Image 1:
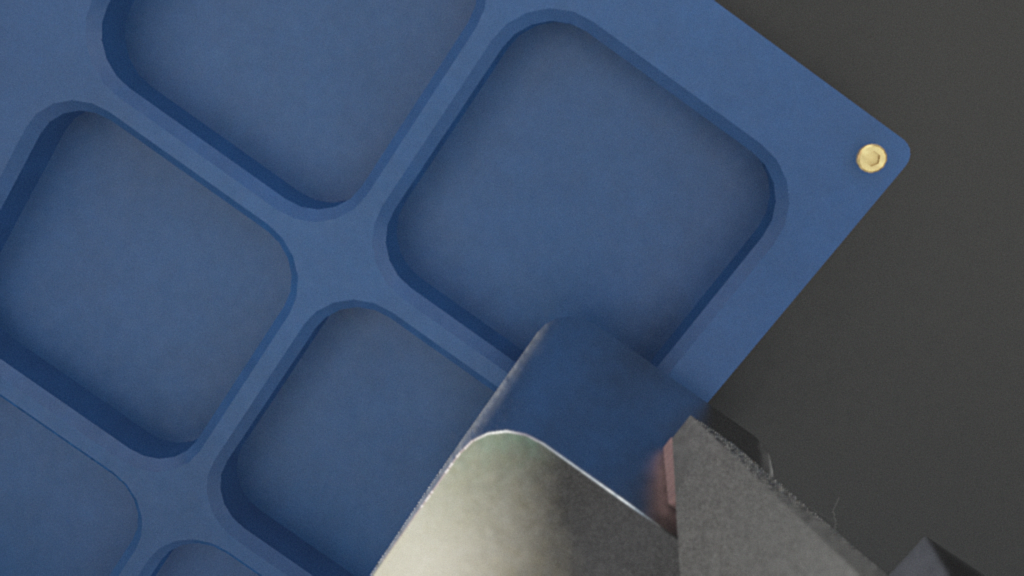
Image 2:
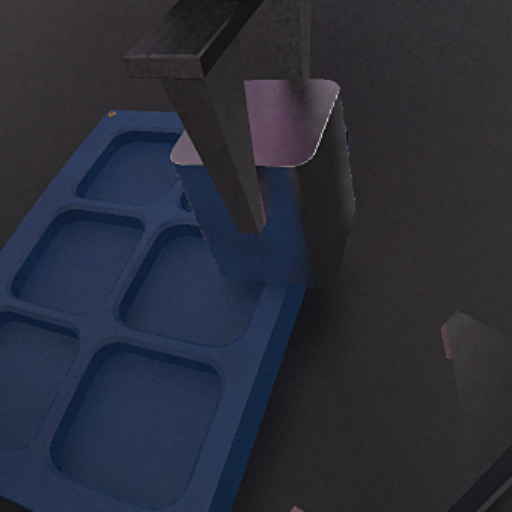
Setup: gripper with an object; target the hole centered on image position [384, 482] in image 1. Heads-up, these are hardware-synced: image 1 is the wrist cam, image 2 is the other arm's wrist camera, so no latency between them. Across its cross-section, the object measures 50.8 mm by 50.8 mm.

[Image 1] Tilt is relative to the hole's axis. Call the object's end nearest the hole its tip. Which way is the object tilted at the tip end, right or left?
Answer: Right
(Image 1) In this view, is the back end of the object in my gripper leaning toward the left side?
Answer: Yes
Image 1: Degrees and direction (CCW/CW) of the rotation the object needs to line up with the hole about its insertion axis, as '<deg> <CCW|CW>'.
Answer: 2 CW
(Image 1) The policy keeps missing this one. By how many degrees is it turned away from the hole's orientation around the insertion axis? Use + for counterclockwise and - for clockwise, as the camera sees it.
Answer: 2°
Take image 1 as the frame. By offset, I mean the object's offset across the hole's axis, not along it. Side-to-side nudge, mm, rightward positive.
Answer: -38.6 mm
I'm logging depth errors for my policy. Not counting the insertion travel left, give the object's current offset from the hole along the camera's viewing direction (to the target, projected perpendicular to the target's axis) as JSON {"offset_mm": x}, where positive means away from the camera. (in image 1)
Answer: {"offset_mm": -16.8}
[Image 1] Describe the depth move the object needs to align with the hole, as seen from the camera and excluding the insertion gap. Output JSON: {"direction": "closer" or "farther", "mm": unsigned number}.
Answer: {"direction": "farther", "mm": 16.8}
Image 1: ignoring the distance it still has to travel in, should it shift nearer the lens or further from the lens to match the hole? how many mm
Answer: further from the lens, 16.8 mm
